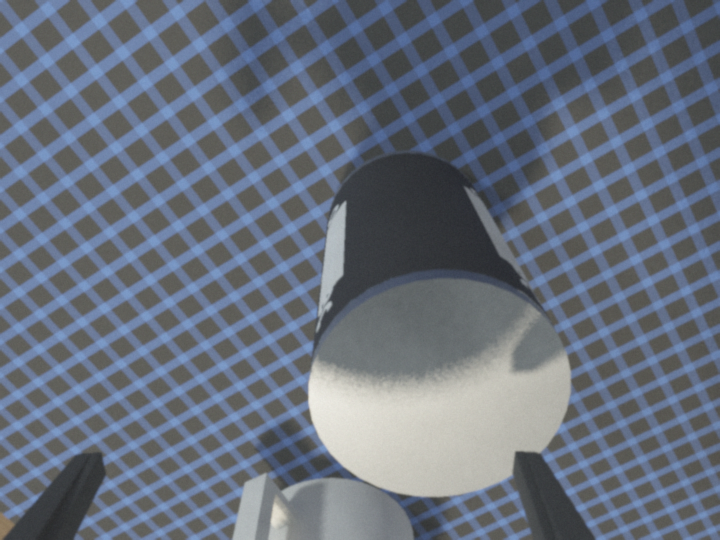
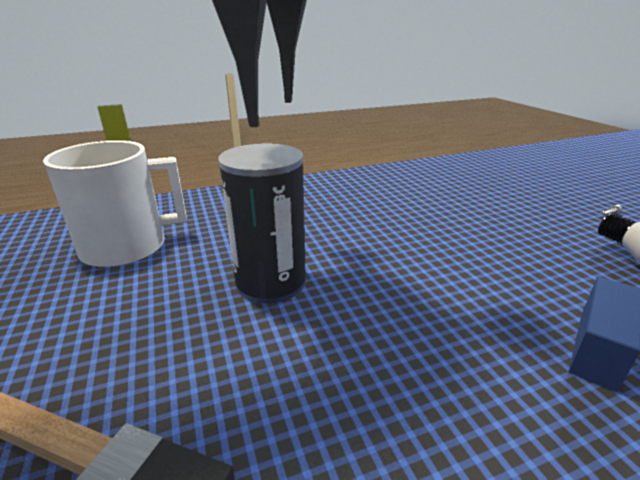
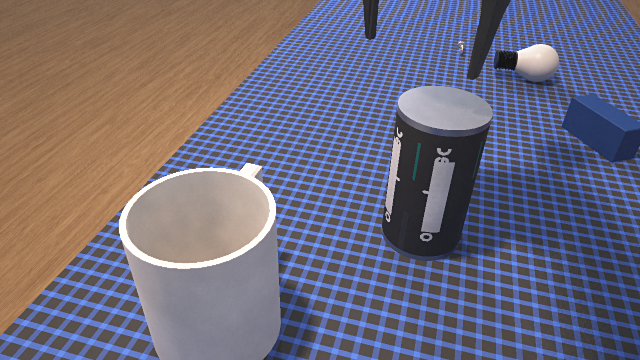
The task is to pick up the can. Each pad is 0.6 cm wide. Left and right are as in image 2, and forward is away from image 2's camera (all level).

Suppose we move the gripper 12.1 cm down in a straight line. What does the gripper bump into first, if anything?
The can
